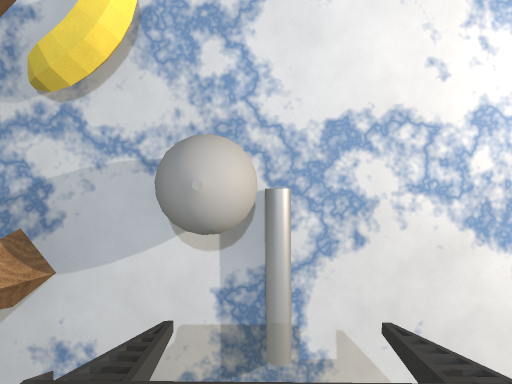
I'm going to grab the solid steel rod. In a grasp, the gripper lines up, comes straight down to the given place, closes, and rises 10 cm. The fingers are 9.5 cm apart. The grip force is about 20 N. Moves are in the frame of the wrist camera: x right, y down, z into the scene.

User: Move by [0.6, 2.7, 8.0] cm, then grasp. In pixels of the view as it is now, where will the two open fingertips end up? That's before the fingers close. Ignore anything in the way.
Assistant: [212, 313] and [342, 314]

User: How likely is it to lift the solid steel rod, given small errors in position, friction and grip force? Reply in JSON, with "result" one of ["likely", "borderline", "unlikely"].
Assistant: {"result": "likely"}
